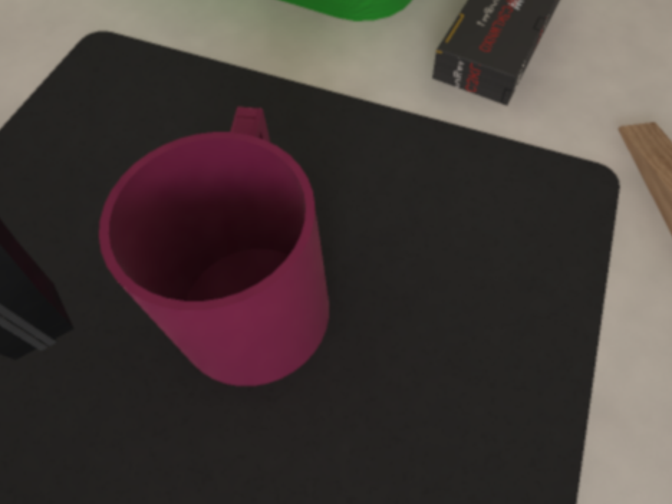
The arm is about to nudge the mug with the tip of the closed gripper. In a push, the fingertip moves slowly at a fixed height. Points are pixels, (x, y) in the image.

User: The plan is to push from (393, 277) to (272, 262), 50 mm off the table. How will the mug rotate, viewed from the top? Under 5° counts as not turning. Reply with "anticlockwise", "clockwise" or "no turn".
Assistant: no turn

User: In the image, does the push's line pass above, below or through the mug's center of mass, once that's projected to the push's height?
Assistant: Through it
